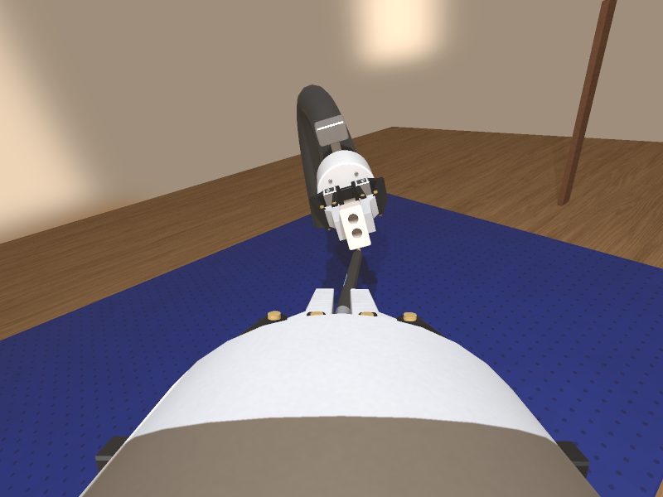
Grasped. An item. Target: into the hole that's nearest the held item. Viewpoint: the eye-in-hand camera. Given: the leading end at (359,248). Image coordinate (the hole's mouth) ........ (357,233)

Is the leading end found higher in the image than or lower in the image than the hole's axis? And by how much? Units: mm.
3 mm higher
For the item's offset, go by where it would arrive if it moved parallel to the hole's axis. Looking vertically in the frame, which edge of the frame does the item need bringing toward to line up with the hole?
The bottom edge
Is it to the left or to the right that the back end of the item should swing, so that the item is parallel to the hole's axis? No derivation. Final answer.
right
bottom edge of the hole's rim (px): (356,238)
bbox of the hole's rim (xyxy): [351, 228, 362, 238]
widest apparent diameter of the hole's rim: 10 px
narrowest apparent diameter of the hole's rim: 10 px
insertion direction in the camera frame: [0.01, -0.29, 0.96]
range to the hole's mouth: 32.7 cm
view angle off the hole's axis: 13°
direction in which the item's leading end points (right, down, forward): [0.12, -0.28, 0.95]
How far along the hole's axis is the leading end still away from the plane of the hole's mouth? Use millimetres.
Can't tell exactly from nearly end-on: roughly 58 to 92 mm. A side view would settle it.
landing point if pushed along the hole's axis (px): (356,230)
